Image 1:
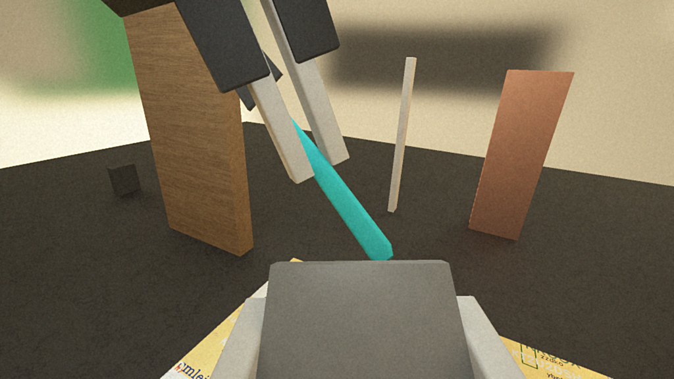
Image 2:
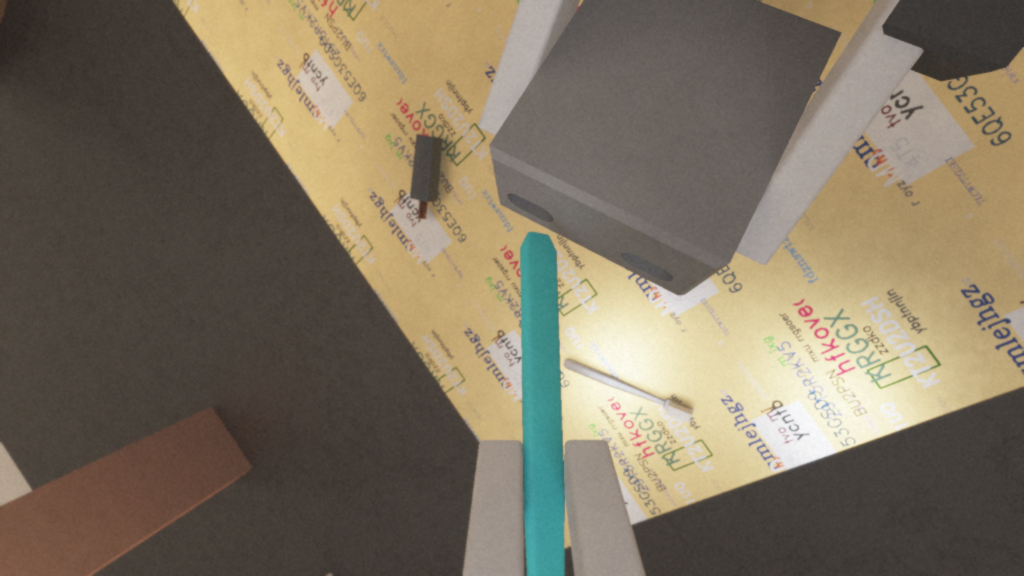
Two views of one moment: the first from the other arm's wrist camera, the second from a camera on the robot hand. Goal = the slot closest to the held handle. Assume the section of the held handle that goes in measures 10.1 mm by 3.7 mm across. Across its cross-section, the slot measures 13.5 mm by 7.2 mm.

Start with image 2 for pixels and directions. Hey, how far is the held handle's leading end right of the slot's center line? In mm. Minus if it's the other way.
5.2

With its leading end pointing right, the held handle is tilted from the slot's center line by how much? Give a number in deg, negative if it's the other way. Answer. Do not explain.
-30.0

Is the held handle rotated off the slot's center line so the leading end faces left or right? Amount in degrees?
30.0 deg left

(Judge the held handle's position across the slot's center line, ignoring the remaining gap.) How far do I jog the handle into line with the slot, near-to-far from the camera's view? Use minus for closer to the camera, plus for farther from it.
+1.5 mm

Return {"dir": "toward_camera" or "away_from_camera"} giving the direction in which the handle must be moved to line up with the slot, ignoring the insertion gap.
{"dir": "away_from_camera"}

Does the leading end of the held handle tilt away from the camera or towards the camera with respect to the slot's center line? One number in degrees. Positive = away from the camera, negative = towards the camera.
5.4

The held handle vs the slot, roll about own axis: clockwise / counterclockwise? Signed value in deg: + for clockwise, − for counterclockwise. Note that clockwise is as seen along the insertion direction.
32.1

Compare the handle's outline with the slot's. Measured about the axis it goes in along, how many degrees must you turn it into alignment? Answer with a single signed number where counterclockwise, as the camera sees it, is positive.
+32.1 degrees

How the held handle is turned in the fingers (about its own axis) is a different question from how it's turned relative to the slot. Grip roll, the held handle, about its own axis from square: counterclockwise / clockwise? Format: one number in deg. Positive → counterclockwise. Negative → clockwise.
-30.1
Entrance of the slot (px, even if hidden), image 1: [403, 275]
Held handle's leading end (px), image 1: [387, 260]
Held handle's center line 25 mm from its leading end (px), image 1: [351, 212]
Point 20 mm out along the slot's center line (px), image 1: [396, 226]
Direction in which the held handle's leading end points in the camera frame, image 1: [0.51, 0.70, -0.51]
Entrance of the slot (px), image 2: [530, 207]
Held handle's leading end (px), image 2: [538, 234]
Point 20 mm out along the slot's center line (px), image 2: [490, 273]
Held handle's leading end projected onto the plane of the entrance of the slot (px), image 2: [548, 216]
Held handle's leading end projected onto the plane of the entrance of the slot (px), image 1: [388, 274]

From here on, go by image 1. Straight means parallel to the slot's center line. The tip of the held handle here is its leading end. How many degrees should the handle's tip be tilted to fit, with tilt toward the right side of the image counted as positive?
-30.2°
